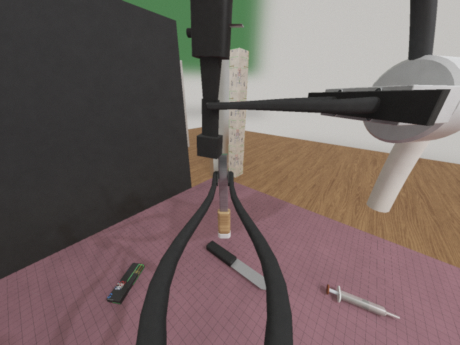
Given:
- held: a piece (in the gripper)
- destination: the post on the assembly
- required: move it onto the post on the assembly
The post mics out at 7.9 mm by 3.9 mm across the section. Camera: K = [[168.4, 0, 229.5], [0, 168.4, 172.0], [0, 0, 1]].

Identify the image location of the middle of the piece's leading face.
(209, 154)

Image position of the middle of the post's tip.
(222, 154)

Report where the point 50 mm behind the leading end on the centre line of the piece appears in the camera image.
(210, 82)

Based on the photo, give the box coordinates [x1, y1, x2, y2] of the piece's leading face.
[196, 150, 222, 159]

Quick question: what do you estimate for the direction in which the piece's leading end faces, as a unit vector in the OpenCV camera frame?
[-0.06, 0.89, 0.45]

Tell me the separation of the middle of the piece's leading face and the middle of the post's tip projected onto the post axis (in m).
0.0009 m

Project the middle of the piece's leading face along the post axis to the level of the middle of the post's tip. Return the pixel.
(209, 155)

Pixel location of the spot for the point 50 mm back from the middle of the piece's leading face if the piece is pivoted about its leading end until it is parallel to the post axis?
(206, 82)

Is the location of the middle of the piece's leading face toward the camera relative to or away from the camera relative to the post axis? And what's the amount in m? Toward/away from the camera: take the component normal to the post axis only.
Can't tell exactly from this view: somewhere between 0.0100 m toward and 0.0020 m away. I'd look again from closer, or from another side.

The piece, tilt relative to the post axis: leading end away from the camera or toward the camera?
away

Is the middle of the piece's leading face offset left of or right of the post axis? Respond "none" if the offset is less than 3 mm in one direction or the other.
left

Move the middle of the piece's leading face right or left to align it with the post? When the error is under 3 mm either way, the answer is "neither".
right

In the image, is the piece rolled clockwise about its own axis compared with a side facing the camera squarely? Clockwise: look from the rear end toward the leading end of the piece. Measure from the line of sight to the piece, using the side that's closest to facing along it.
yes

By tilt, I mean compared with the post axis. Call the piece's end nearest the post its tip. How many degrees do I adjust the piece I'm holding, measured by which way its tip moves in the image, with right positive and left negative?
3°

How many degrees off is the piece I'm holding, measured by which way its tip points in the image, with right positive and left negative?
-3°

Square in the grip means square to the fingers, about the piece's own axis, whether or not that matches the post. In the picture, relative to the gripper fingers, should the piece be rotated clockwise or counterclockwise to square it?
It should be rotated counterclockwise.
